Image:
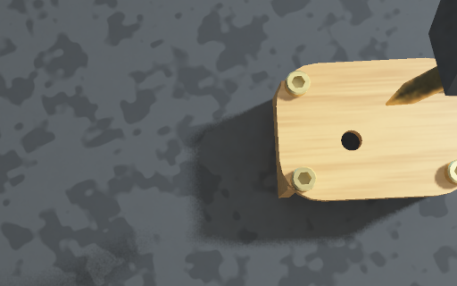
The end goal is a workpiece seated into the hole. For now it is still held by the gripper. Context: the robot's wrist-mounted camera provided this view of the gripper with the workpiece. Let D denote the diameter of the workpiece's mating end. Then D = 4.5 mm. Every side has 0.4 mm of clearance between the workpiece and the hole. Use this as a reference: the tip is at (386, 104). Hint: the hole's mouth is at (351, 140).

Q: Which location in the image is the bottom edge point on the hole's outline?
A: (351, 150)
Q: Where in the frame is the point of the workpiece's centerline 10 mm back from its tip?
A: (422, 86)
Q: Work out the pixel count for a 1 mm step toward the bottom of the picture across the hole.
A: 3.9
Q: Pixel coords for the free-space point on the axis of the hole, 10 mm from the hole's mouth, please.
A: (366, 127)
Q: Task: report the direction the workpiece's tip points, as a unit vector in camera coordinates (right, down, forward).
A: [-0.25, 0.05, 0.97]
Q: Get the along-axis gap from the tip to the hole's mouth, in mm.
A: 21.2
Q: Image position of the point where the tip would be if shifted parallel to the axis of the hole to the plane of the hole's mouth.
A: (351, 134)
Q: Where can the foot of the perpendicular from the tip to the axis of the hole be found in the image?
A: (387, 110)
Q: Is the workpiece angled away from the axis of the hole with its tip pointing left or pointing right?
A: Left
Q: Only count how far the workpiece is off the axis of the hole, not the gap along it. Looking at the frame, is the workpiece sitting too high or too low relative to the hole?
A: Too high
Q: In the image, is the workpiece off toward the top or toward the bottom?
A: Top
